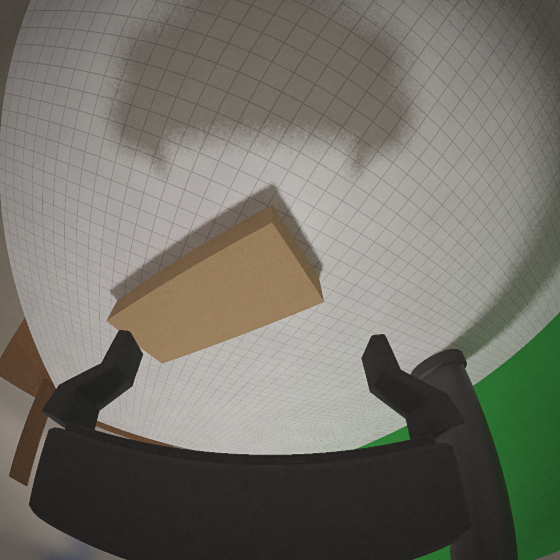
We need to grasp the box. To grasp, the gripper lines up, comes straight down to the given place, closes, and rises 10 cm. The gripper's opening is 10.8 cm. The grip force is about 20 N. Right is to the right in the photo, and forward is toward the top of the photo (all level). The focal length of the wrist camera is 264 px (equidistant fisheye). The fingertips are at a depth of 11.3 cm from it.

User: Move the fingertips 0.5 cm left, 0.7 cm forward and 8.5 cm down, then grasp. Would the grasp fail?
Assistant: Yes

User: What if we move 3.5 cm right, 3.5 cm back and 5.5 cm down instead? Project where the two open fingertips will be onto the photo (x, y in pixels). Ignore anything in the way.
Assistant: (229, 312) and (381, 311)

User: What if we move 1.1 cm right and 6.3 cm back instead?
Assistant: (191, 402) and (357, 401)

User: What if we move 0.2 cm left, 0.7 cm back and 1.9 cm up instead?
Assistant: (129, 383) and (367, 390)

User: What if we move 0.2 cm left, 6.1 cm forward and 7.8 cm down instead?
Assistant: (156, 166) and (343, 164)
